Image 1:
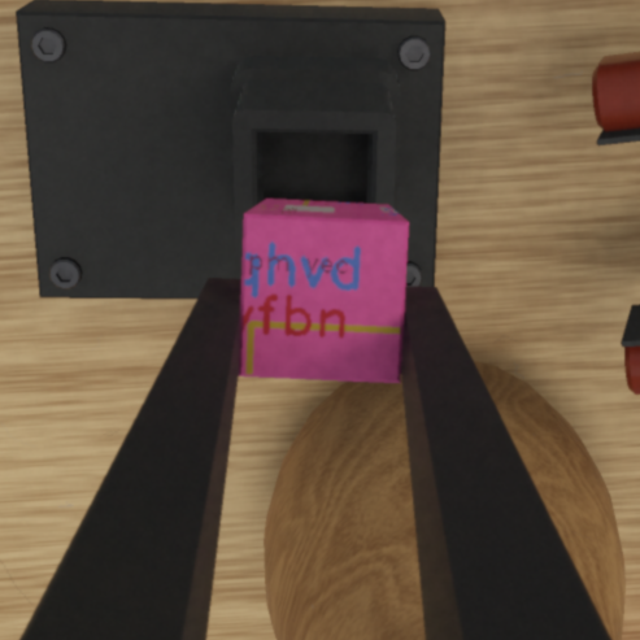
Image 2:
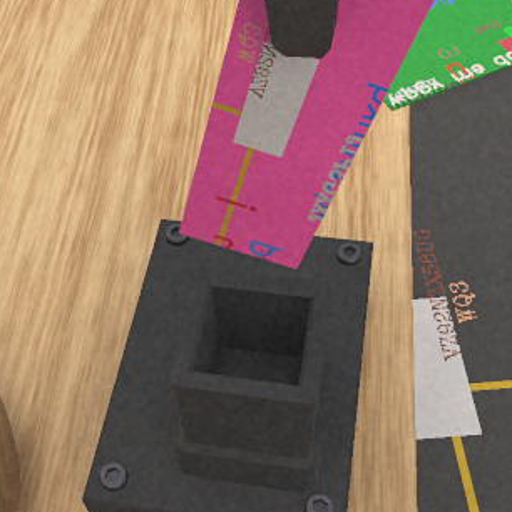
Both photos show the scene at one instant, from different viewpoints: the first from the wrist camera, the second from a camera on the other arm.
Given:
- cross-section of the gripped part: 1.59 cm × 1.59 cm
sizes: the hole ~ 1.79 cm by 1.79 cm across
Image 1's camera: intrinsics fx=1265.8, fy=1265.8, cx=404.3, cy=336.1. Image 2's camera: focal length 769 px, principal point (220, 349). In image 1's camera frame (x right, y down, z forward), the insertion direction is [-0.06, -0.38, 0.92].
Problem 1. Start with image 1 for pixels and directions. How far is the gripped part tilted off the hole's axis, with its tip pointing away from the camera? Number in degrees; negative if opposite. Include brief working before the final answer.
Tip at (325, 262)
30 mm back along its center line: (323, 285)
If it were straight, that would be at (325, 351)
The difference has a component of 63.2 px toward the camera
At about 8.54 px/mm, that's 63.2 / 8.54 = 7.4 mm
Its rear end leans asin(7.4 / 30) = 14° that way, so its tip points away from the camera
So: 14

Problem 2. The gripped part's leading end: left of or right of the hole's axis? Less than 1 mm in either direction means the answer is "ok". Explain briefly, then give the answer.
Tip at (325, 262), hole at (314, 190)
Gap along the axis ≈ 33.8 mm
Pushed straight in, it lands at (325, 191)
Its miss has a component of 11.2 px right
Scale that way ≈ 6.42 px/mm
Offset = 11.2 / 6.42 = 1.7 mm
So: Right

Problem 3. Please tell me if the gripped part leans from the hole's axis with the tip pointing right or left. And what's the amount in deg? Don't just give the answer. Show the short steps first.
Tip at (325, 262)
30 mm back along its center line: (323, 285)
If it were straight, that would be at (325, 351)
The difference has a component of 2.3 px left
At about 9.2 px/mm, that's 2.3 / 9.2 = 0.2 mm
Its rear end leans asin(0.2 / 30) = 0° that way
So: 0 deg

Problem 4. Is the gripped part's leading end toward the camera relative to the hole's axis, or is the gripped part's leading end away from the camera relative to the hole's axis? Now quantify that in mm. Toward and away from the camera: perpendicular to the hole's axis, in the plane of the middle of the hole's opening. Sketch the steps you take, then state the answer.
Image 1: tip at (325, 262), hole at (314, 190)
Image 2: tip at (249, 207), hole at (253, 331)
Let g be the gap along the axis, d the offset away from image 1's camera, and s the offset to the right in image 1
s ≈ 1.7 mm
In image 1 it looks 9.3 mm out along the axis: 0.27 g + 0.96 d - 0.02 s = 9.3
In image 2 it looks 16.7 mm out along the axis: 0.53 g + 0.15 d - 0.83 s = 16.7
Solving: g = 34.1 mm, d = 0.1 mm
So: 0.1 mm away
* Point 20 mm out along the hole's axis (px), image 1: (313, 229)
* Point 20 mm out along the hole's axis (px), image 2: (252, 260)
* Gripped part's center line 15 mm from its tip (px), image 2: (279, 126)
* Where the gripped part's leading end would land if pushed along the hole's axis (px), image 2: (251, 339)
